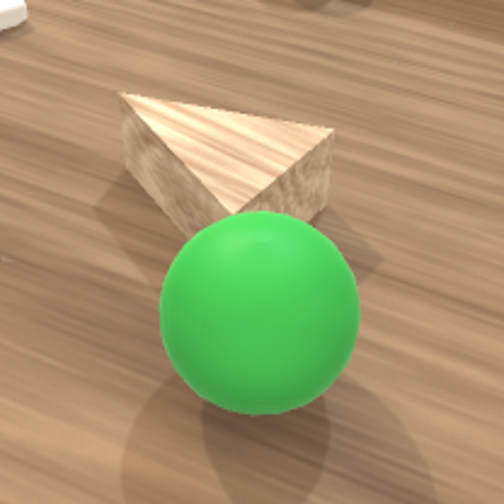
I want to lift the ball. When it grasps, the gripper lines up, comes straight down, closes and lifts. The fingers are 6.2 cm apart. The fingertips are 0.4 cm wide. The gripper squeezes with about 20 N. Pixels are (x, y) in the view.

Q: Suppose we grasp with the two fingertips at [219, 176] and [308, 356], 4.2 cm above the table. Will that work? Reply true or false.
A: false
